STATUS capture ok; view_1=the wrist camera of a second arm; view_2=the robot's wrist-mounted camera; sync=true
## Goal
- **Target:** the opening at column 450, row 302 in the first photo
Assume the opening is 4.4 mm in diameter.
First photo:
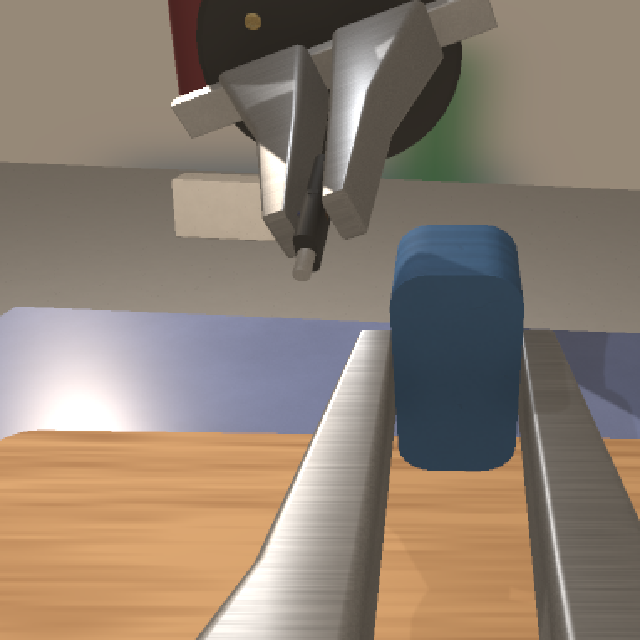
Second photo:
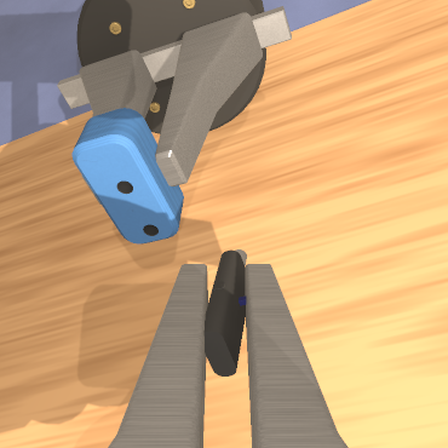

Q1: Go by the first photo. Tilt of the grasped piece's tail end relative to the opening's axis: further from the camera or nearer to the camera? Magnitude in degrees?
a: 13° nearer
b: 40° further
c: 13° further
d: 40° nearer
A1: a
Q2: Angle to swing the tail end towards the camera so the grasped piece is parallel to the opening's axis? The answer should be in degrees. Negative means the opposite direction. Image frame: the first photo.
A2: -13
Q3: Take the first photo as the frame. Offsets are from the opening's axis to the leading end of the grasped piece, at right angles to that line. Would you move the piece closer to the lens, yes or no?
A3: Yes
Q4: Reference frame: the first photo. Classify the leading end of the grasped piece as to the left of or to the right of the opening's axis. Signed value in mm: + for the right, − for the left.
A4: -29
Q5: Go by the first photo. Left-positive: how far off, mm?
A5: 29 mm
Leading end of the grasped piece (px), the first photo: (301, 275)
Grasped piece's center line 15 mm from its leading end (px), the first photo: (313, 227)
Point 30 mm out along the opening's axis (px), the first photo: (451, 215)
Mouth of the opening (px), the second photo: (125, 187)
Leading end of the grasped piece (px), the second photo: (239, 255)
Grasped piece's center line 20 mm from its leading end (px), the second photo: (228, 307)
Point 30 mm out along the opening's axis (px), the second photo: (101, 263)
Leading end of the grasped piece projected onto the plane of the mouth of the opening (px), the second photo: (241, 192)
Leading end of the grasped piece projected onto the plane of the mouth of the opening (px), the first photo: (275, 354)
